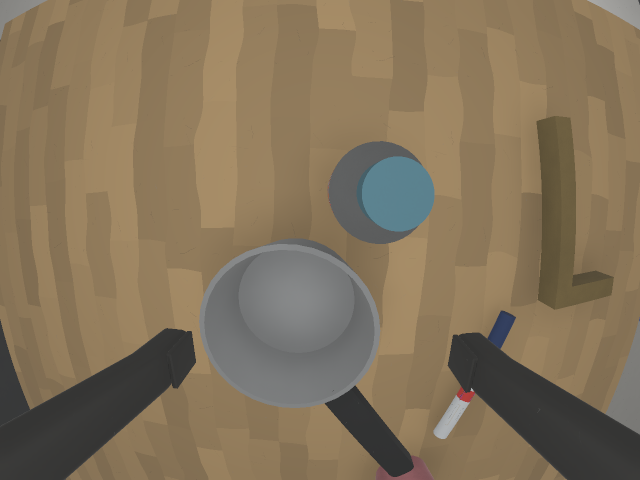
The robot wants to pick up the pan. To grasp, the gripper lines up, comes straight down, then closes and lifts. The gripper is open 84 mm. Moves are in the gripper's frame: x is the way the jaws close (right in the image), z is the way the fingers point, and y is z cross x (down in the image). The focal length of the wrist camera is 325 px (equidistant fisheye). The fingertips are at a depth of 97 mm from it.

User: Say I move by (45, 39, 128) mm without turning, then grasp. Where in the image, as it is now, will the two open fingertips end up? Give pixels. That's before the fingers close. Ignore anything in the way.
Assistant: (326, 315) and (438, 313)

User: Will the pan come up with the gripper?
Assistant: Yes.

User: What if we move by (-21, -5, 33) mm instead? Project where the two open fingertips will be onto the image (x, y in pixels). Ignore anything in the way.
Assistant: (176, 298) and (374, 304)

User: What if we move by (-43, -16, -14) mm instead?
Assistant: (63, 304) and (320, 326)

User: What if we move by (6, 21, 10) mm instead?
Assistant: (224, 385) and (445, 385)

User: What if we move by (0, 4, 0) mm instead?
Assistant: (196, 358) and (447, 361)

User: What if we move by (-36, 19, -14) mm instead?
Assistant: (101, 397) and (342, 429)

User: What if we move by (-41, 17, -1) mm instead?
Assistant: (108, 373) and (325, 398)

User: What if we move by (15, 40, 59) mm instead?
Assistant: (270, 364) and (427, 363)

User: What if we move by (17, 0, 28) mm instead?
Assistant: (258, 318) and (463, 317)
